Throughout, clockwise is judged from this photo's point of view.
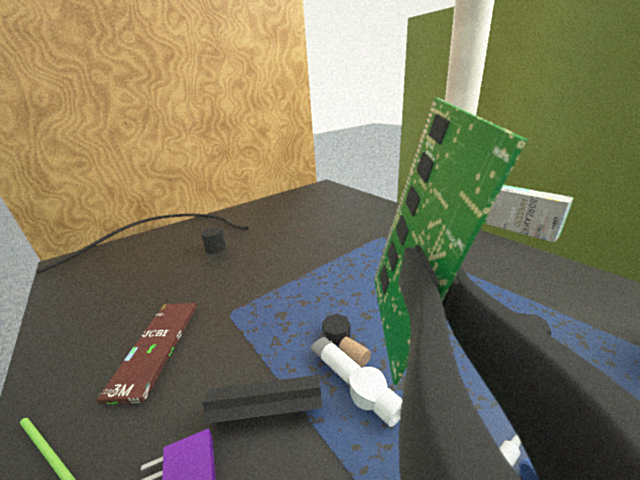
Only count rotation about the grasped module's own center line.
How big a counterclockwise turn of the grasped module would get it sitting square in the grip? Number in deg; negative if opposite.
9
